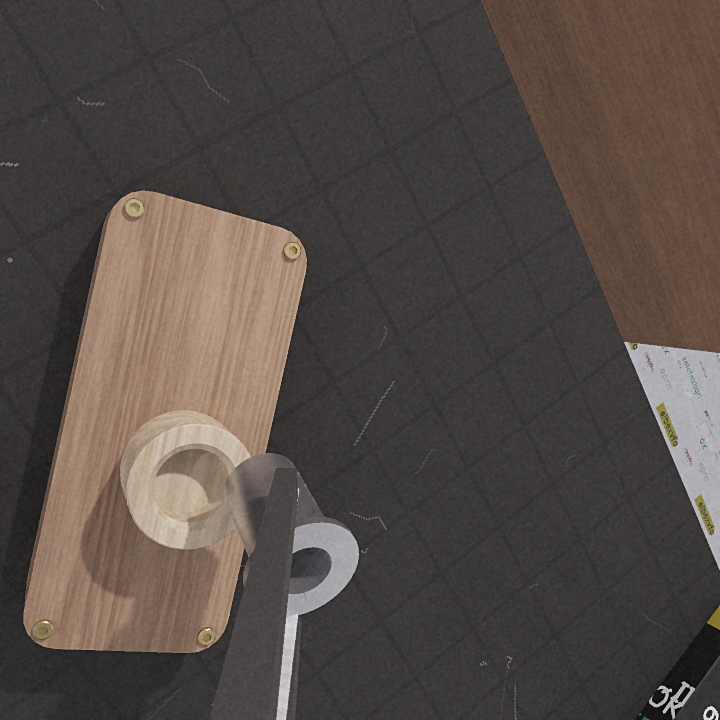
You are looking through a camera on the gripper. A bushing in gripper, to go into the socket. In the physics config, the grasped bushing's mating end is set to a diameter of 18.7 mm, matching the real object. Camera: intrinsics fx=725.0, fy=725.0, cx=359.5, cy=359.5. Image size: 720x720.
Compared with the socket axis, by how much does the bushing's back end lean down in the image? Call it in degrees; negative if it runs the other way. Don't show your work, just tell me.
21
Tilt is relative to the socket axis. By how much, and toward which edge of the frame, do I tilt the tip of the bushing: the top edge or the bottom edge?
21° toward the bottom edge
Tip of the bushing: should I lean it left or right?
Right.
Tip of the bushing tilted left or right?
Left
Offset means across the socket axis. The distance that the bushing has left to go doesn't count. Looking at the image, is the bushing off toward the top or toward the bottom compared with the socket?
It's off toward the top of the image.
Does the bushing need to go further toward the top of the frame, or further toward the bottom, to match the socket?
Further toward the bottom
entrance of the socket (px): (193, 487)
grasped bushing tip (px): (261, 485)
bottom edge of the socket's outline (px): (194, 524)
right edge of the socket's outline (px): (231, 483)
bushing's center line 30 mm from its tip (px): (303, 569)
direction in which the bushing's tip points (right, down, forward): [-0.40, -0.45, 0.80]
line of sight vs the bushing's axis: 41 degrees
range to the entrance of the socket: 18.8 cm
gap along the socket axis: 10.2 mm
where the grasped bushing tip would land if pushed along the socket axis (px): (251, 474)
